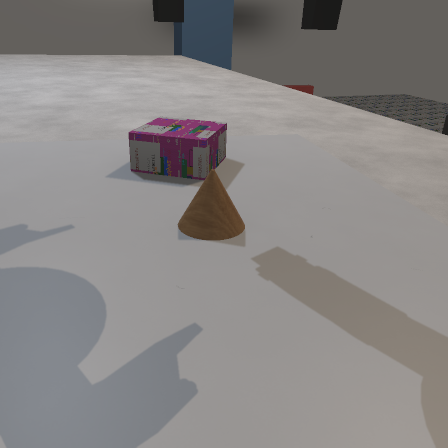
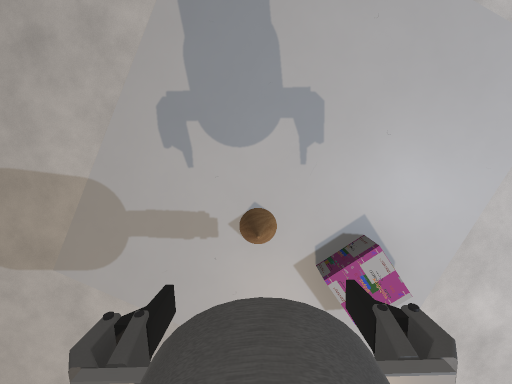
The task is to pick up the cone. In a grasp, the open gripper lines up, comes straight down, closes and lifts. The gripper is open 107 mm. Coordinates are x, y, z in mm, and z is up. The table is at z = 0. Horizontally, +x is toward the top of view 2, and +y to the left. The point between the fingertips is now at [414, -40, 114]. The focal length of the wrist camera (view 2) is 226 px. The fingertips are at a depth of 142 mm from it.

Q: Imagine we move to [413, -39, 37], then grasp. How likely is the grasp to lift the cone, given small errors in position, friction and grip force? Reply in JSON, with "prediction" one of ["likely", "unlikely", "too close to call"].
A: {"prediction": "unlikely"}

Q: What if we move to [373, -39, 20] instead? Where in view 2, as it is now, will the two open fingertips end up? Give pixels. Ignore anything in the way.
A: [207, 280] and [308, 277]

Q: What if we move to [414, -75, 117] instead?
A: [230, 301] and [405, 296]

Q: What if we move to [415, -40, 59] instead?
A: [197, 259] and [321, 255]

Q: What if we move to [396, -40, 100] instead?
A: [183, 310] and [336, 306]
